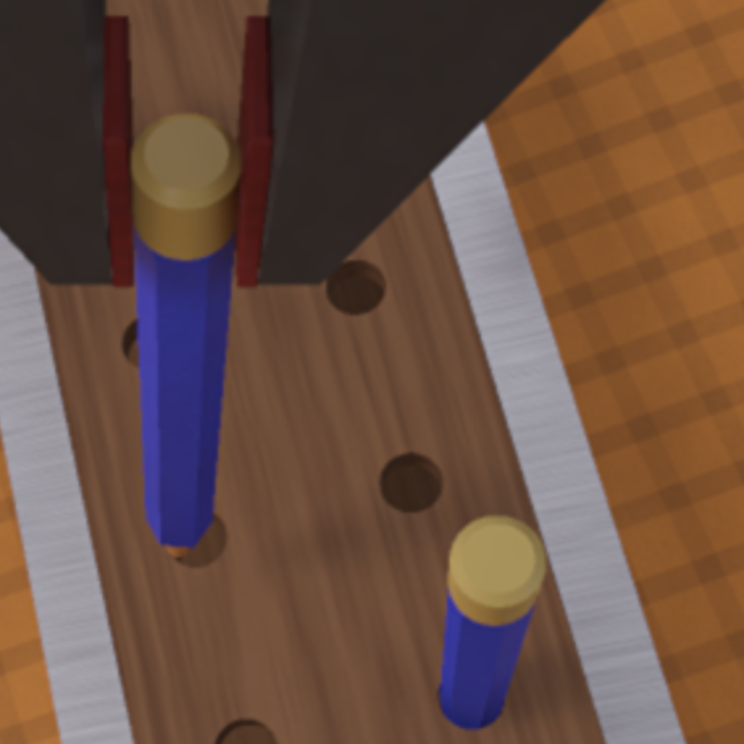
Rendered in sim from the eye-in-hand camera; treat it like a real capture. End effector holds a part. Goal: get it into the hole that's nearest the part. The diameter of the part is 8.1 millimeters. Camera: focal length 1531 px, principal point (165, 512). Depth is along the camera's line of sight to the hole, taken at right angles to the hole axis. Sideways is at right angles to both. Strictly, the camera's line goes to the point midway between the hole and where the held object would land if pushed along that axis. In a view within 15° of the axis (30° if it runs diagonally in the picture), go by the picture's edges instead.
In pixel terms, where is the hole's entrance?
(196, 537)
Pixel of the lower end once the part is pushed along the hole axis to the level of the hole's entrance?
(188, 575)
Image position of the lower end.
(178, 557)
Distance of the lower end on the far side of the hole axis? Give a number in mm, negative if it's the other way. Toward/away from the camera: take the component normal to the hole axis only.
-4
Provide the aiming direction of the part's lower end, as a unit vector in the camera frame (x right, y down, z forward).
[0.00, 0.34, 0.94]
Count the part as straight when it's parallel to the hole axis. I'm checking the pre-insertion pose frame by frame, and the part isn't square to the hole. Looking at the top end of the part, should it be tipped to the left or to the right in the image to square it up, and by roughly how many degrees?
To the left, about 9°
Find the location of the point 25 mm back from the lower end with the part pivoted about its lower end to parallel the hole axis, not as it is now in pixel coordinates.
(146, 502)
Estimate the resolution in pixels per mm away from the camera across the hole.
7.0
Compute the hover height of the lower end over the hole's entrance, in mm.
9
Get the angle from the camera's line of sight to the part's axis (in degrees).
18
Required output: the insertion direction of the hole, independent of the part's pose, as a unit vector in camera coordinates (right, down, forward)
[0.16, 0.28, 0.95]
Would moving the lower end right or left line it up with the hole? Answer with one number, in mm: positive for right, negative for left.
3
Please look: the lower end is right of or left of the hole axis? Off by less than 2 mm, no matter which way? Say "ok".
left
